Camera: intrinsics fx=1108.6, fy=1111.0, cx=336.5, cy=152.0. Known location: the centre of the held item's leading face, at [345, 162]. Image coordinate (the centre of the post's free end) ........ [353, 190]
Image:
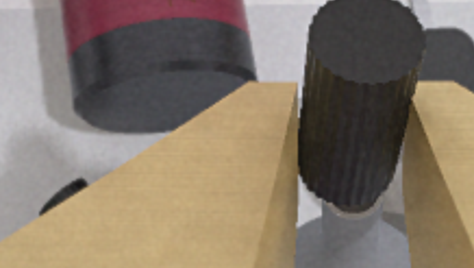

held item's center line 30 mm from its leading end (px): [366, 39]
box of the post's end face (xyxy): [322, 162, 384, 218]
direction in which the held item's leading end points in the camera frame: [-0.09, 0.54, 0.84]
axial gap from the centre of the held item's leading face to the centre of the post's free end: 12.7 mm
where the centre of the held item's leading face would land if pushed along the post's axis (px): [343, 197]
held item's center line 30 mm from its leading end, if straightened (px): [351, 58]

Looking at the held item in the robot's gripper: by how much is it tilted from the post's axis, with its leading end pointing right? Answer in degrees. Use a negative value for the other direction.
-4

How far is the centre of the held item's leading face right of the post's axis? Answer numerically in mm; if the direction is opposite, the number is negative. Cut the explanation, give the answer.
-1.5

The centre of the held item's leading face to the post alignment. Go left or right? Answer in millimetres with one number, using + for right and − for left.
1.5

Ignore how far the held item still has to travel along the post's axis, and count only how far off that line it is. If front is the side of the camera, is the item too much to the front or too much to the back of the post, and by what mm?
Too much to the front, 1.4 mm.

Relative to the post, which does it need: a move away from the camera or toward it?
away

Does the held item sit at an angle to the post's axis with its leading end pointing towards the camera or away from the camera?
towards

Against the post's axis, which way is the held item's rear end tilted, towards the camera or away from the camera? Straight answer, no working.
away
